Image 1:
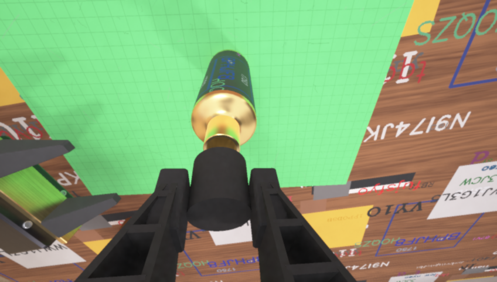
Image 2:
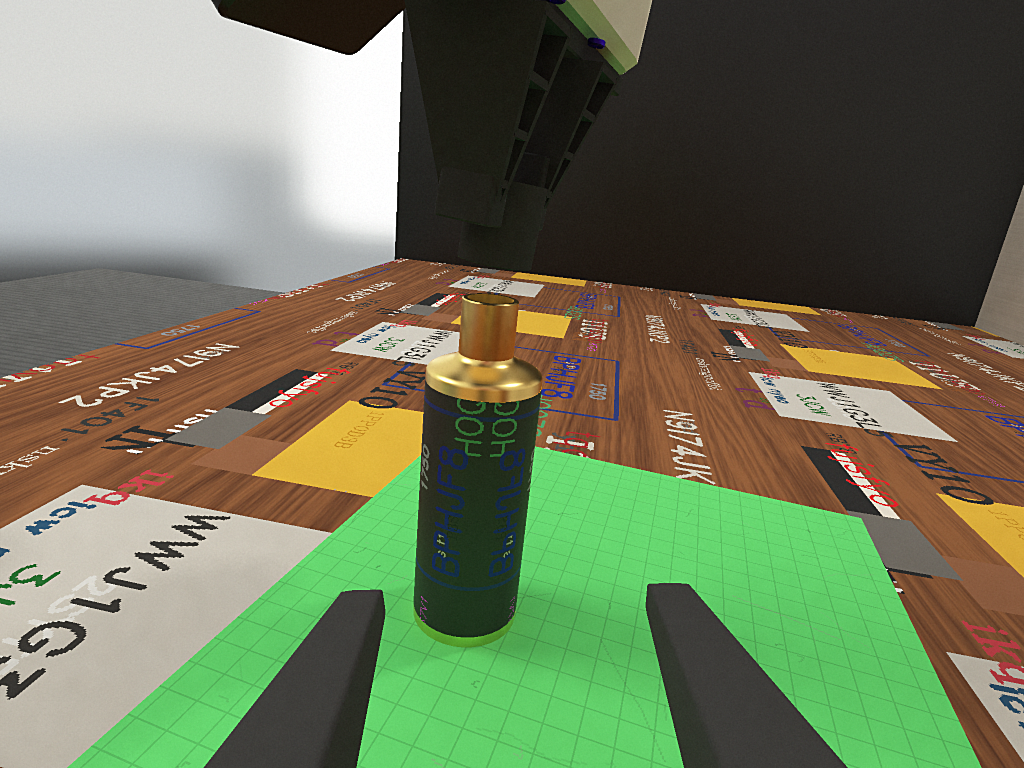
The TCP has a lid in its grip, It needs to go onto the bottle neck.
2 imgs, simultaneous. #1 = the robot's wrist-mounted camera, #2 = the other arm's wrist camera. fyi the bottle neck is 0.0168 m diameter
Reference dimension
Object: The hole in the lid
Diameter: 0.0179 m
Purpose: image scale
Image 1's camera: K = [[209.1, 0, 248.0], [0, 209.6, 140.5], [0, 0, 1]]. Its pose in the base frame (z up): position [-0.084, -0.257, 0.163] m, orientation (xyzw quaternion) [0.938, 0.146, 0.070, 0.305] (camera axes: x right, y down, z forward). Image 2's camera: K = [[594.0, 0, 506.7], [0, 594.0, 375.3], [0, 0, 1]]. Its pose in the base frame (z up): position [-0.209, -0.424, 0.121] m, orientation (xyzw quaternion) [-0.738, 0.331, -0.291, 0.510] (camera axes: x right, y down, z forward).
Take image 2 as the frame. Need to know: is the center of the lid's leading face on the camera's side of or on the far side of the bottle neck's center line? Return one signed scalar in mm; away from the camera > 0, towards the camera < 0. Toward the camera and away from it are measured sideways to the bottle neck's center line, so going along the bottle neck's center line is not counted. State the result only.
0.0
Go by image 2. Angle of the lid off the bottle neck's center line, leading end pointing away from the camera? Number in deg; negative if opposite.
-1
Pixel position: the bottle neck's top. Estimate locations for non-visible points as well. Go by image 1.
(221, 149)
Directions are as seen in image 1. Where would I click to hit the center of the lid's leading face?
(220, 165)
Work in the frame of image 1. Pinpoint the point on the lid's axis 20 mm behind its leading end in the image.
(219, 208)
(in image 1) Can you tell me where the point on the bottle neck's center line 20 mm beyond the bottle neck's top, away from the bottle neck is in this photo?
(218, 182)
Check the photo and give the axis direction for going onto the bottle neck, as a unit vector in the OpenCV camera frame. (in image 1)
[-0.04, -0.59, 0.80]
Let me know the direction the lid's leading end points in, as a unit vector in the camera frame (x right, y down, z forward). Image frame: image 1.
[-0.09, -0.66, 0.74]
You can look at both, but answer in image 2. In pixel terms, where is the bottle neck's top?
(490, 298)
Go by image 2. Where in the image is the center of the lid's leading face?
(494, 262)
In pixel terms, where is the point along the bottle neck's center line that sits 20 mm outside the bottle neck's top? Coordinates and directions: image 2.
(496, 228)
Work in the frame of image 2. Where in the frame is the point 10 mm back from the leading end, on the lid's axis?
(500, 227)
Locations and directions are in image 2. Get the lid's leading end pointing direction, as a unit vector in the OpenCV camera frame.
[-0.19, 0.94, 0.29]
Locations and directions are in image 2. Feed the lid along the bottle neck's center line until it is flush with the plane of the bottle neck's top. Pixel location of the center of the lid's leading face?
(491, 298)
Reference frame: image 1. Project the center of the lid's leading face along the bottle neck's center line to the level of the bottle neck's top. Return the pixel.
(221, 149)
